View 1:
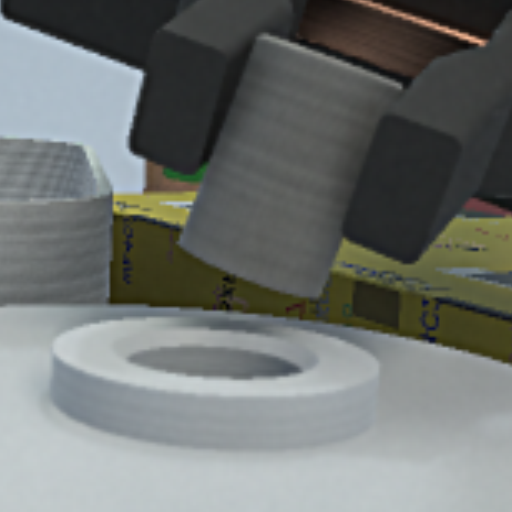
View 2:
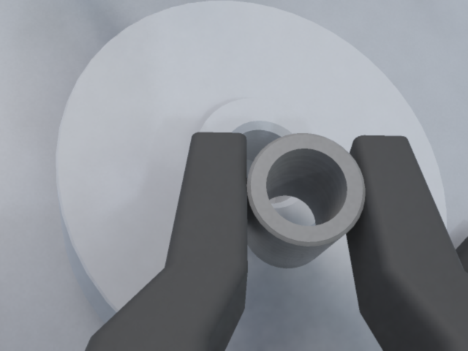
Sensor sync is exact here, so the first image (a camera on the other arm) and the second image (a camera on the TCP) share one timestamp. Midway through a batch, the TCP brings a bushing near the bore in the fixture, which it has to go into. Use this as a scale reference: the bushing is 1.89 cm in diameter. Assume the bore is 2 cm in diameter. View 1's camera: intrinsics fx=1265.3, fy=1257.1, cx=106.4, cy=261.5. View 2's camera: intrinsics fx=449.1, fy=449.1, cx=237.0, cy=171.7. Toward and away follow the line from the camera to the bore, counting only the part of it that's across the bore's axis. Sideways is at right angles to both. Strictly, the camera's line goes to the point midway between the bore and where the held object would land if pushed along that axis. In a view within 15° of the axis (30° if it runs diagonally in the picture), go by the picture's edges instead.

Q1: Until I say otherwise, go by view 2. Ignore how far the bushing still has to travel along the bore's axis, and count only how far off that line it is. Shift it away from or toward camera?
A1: Away
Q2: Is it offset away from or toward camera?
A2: Toward
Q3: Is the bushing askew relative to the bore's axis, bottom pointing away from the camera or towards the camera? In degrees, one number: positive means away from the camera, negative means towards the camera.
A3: 16
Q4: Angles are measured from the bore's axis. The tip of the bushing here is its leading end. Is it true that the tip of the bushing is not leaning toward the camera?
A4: Yes
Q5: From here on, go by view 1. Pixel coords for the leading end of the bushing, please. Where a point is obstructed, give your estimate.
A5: (248, 268)
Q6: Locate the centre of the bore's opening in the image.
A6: (214, 352)
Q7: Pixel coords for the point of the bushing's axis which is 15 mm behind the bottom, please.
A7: (293, 156)
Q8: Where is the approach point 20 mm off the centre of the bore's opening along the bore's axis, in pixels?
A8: (225, 176)
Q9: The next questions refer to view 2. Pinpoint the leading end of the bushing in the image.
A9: (285, 224)
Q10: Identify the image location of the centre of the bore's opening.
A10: (268, 162)
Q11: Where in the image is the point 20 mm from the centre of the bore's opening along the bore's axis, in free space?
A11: (303, 123)
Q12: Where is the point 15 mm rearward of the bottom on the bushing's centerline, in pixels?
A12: (295, 206)
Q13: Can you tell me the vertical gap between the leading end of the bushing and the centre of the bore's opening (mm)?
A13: 7
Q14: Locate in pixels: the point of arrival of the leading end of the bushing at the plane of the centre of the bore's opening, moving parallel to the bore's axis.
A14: (273, 232)
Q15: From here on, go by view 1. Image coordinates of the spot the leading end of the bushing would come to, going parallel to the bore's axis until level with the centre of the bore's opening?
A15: (245, 322)
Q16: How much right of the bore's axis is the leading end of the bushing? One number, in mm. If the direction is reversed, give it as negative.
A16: 3
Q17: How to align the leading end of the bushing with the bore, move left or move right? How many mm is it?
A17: 3 mm left
